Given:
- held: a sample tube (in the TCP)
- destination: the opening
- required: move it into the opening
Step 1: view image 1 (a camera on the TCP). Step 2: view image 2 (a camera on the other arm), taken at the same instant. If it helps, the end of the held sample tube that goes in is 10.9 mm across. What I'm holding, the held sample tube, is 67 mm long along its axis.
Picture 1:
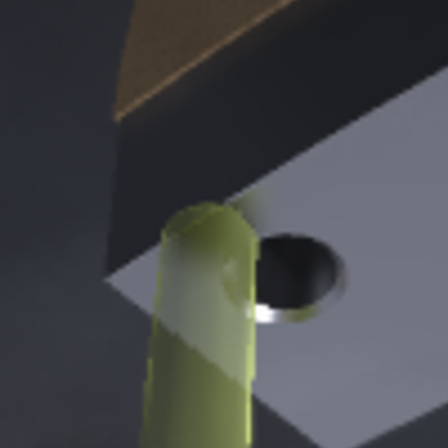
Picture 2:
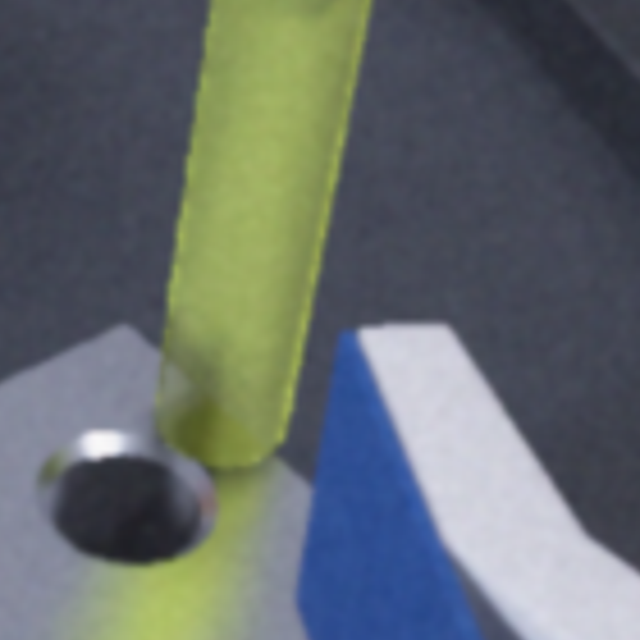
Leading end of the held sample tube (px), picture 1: (209, 235)
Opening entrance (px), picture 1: (285, 280)
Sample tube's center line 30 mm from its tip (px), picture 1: (195, 442)
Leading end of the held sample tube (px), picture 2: (218, 427)
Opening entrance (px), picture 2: (126, 498)
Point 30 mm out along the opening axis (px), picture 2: (180, 216)
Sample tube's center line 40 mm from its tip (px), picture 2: (287, 22)
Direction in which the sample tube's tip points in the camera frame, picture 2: [0.03, 0.71, 0.71]
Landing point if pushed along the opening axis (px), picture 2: (217, 430)
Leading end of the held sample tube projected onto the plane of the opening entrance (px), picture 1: (209, 233)
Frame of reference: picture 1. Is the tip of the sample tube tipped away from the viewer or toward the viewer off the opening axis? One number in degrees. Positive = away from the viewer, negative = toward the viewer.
-2
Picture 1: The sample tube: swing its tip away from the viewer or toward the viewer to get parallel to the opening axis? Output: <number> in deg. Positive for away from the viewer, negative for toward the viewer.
2
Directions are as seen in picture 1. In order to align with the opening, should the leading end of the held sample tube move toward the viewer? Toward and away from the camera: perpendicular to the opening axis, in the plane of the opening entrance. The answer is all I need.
No
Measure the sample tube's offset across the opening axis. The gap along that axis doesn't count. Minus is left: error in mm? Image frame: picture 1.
-9 mm
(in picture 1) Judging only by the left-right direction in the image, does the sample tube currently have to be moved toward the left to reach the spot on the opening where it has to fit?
No
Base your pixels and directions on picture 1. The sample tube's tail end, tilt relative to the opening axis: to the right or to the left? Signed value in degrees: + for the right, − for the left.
-2
